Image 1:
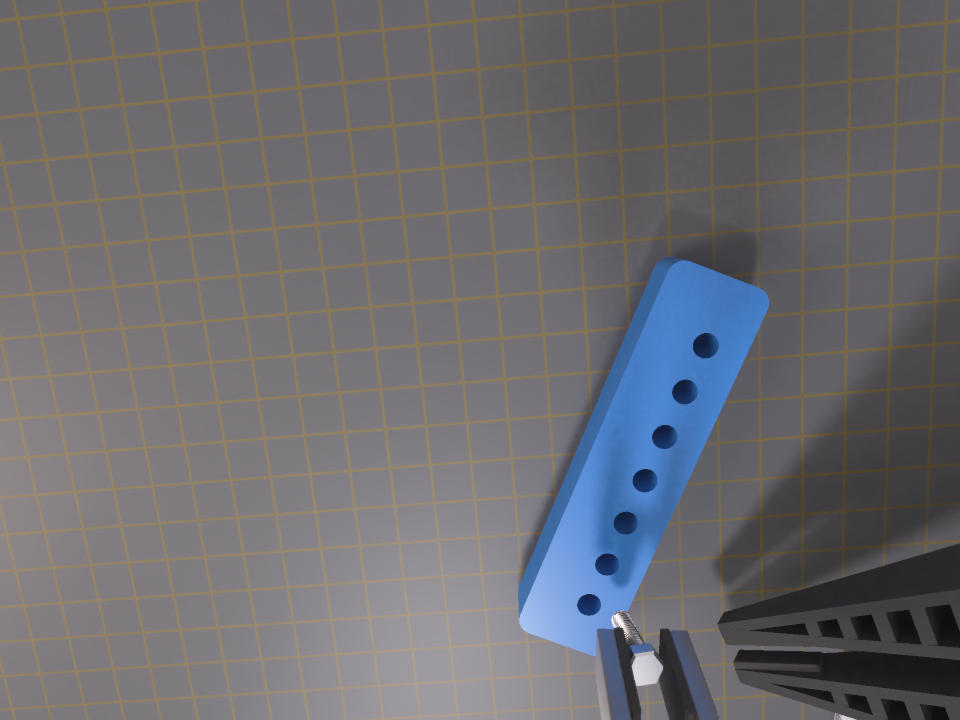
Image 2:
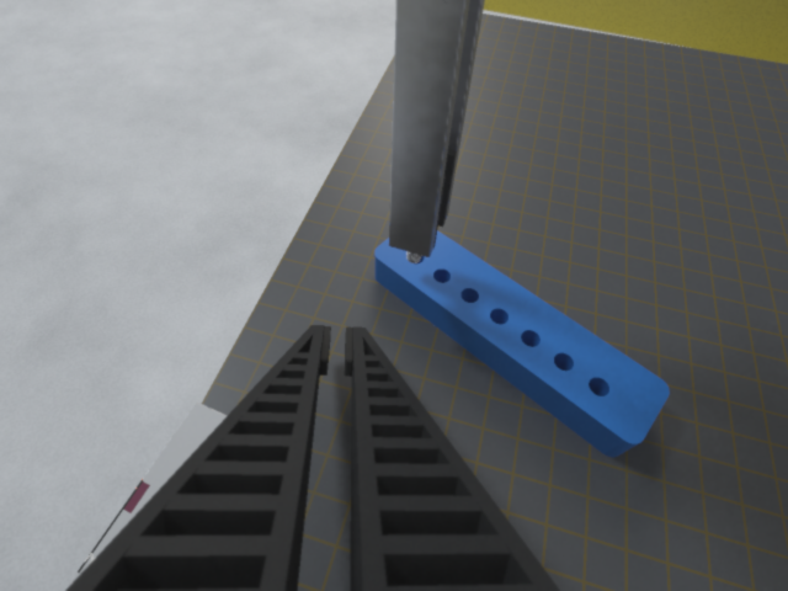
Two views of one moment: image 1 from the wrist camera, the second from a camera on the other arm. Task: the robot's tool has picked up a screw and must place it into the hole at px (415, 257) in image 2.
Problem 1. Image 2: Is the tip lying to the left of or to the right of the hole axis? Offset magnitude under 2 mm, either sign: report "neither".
neither
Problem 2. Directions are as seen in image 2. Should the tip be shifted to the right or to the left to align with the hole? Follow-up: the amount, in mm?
right, 0.6 mm
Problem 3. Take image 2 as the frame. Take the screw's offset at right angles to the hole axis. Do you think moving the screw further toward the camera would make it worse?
Yes
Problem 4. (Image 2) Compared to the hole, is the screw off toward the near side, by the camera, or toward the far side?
Toward the near side, 6.9 mm.
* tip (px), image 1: [621, 618]
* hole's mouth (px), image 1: [589, 604]
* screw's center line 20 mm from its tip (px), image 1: [644, 665]
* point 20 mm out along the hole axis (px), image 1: [599, 651]
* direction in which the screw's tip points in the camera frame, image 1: [-0.06, -0.16, 0.99]
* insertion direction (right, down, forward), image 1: [0.03, -0.20, 0.98]
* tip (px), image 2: [413, 257]
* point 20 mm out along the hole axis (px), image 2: [420, 218]
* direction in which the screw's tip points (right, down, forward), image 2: [-0.04, 0.48, 0.88]
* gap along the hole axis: 8.2 mm
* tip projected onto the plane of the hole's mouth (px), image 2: [412, 272]
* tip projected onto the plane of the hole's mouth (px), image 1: [615, 601]
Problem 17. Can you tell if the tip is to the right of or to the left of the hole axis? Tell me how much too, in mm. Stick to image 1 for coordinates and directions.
right, 6.9 mm
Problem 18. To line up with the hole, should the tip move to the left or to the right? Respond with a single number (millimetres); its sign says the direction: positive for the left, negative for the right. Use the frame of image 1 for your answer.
6.9
